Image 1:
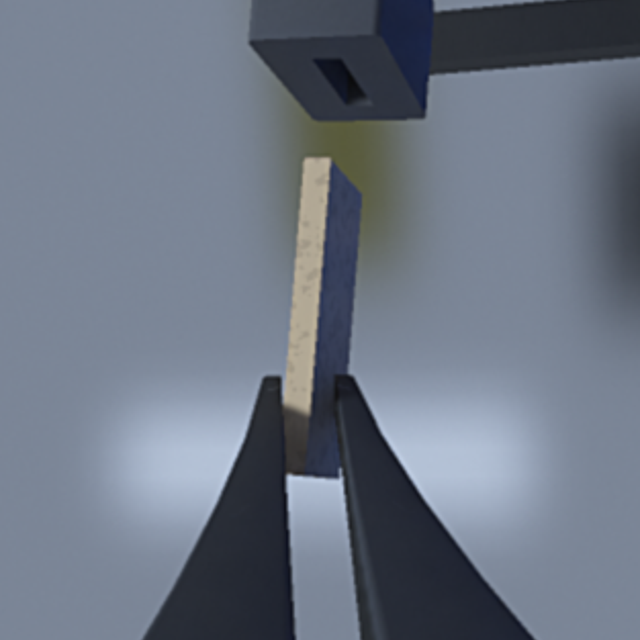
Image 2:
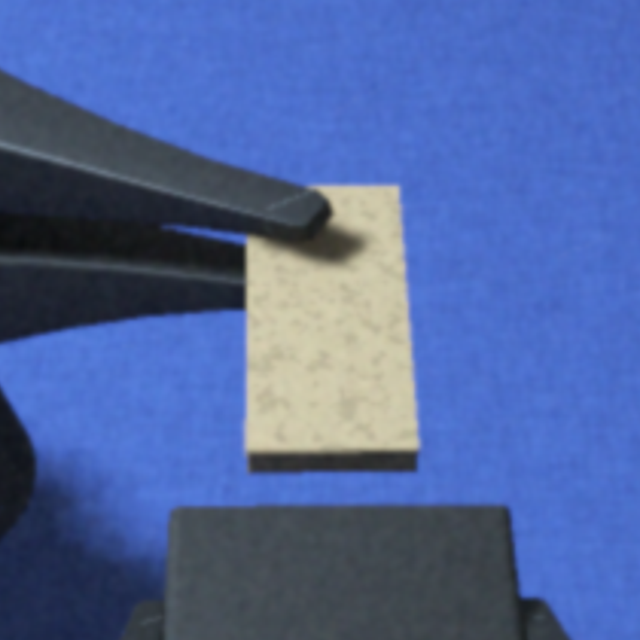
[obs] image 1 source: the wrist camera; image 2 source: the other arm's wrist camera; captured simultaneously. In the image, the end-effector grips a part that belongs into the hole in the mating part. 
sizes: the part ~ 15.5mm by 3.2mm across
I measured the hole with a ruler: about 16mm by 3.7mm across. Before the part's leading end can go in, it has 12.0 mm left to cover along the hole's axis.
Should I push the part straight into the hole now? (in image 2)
Yes. It's lined up and straight, so push it straight in.

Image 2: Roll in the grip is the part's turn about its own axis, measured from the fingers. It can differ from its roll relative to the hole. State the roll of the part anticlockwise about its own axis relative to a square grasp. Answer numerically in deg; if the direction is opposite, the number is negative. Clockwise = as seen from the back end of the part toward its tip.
19
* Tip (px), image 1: (335,176)
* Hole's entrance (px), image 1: (343,83)
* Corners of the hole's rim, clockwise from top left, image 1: (311,58), (341,57), (372,104), (345,105)
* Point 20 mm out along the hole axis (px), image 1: (330,239)
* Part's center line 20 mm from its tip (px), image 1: (322,335)
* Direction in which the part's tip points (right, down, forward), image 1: [0.08, -0.99, 0.09]
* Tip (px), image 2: (332,462)
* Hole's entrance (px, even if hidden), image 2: (337,565)
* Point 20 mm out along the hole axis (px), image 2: (331,399)
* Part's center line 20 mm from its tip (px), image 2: (326,311)
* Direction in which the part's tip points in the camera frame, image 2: [0.01, 0.80, -0.60]
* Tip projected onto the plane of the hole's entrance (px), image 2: (335,565)
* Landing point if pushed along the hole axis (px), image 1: (342,82)
